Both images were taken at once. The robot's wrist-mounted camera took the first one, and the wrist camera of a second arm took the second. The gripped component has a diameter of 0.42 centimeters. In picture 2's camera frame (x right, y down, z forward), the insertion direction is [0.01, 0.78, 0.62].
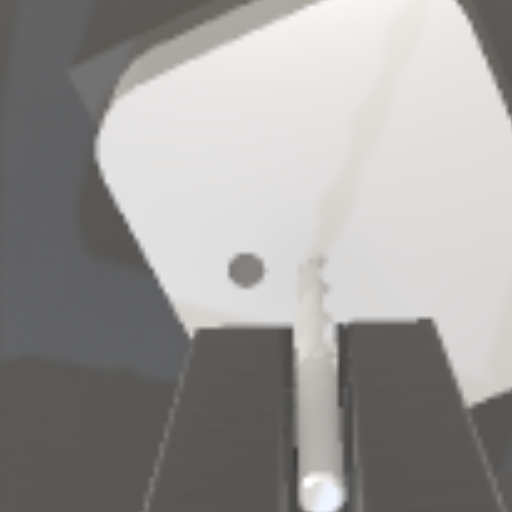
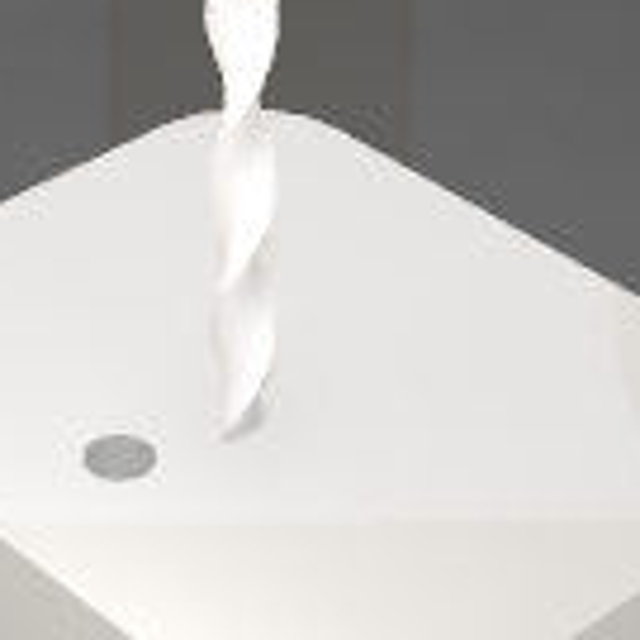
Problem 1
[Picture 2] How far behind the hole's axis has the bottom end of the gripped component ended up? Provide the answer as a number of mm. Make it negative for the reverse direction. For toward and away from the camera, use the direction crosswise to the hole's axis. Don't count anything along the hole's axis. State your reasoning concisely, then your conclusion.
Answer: Picture 2: leading end at (242, 425), hole at (119, 457)
Picture 1: leading end at (312, 265), hole at (246, 270)
Let g be the gap along the axis, d the offset away from picture 2's camera, and s the offset to the right in picture 2
s ≈ 7.7 mm
In picture 2 it looks 2.0 mm out along the axis: 0.78 g + 0.62 d - 0.02 s = 2.0
In picture 1 it looks -0.9 mm out along the axis: 0.36 g - 0.9 d + 0.24 s = -0.9
Solving: g = 0.3 mm, d = 3.2 mm
So: 3.2
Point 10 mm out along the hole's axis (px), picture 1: (245, 300)
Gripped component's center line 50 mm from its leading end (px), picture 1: (319, 436)
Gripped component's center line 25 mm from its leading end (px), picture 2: (241, 71)
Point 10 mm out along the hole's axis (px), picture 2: (118, 326)
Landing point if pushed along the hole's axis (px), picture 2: (242, 428)
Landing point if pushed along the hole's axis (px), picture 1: (312, 265)
